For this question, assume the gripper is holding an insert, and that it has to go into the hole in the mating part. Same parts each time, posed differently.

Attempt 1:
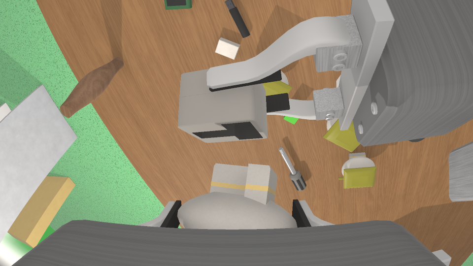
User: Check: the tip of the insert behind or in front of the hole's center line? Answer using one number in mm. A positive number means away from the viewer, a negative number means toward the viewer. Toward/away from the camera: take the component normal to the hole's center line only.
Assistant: -3.5

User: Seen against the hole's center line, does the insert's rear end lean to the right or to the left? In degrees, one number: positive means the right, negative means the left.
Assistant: -9

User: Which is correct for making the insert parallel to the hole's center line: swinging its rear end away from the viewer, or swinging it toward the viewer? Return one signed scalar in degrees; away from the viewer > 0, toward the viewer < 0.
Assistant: 1

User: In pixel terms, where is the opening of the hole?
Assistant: [226, 133]

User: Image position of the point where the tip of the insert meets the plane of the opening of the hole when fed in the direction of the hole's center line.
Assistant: [244, 131]

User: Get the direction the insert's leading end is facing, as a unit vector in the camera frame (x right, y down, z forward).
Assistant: [0.14, -0.96, 0.26]

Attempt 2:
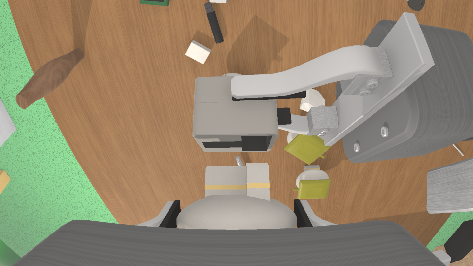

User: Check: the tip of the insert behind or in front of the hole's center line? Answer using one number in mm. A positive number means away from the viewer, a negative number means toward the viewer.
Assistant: 0.0

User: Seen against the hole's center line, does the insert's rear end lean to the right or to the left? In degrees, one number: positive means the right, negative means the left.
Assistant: 0

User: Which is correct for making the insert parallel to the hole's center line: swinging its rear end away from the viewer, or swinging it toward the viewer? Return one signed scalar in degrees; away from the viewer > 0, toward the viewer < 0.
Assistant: 0

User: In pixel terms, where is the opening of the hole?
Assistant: [236, 144]

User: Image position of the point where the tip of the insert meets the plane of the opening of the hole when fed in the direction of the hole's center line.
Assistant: [236, 144]

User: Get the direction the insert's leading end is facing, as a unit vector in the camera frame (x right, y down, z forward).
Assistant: [-0.01, -0.96, 0.27]

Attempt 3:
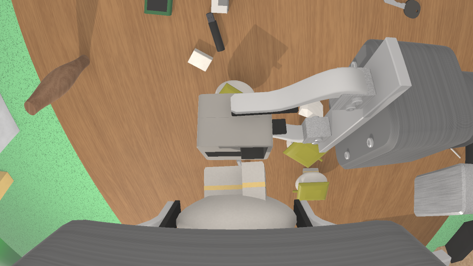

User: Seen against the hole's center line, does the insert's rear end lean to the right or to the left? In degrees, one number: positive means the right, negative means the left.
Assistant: 1

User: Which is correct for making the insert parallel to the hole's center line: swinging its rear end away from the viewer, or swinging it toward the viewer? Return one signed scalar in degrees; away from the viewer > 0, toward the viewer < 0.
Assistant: 0

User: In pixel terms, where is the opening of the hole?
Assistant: [235, 154]

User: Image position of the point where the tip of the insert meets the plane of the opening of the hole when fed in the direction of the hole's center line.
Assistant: [234, 147]

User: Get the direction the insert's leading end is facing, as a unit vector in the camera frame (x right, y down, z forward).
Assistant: [-0.03, -0.96, 0.27]
